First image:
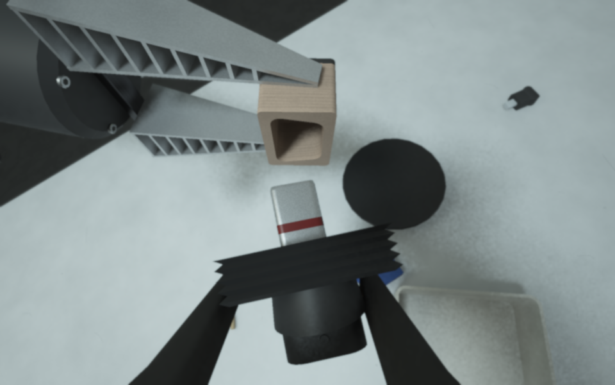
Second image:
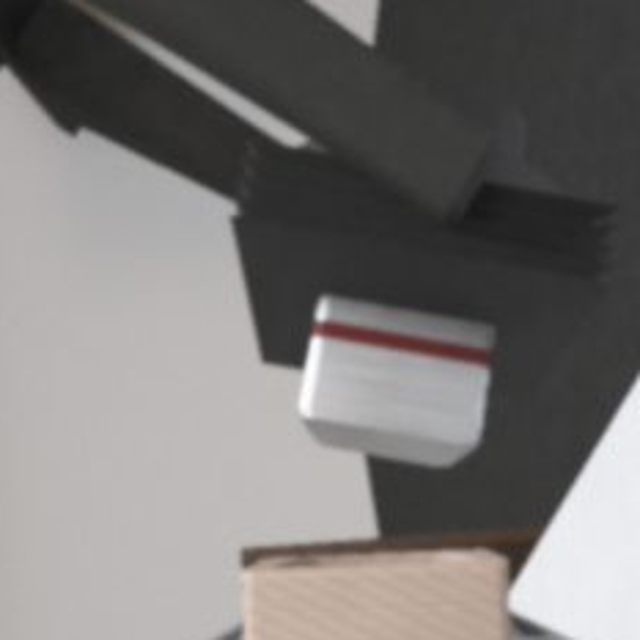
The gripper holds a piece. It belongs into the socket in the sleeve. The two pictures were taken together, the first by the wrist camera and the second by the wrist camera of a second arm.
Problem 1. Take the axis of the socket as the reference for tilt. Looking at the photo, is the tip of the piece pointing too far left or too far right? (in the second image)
It's pointing too far left.
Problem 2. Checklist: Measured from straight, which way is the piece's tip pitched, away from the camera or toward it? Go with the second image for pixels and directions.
The tip is pitched 13° toward the camera.
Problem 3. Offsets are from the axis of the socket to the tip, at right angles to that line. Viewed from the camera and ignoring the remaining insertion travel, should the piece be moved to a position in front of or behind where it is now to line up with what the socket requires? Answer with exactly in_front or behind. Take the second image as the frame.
behind
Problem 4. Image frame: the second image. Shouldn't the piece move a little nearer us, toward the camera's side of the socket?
No
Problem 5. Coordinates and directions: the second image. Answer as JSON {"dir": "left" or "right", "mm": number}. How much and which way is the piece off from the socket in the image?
{"dir": "right", "mm": 2.7}
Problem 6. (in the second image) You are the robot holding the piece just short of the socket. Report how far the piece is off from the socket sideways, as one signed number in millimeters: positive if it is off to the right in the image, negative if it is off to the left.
+2.7 mm
